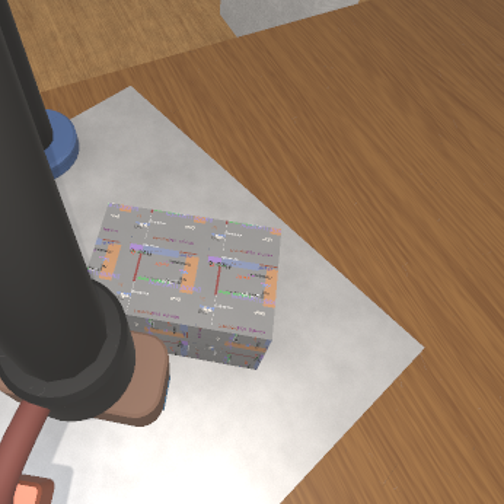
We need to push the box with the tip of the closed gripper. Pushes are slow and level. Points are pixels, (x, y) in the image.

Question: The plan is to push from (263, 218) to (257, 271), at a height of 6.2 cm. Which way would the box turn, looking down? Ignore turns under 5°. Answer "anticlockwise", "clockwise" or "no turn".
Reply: clockwise
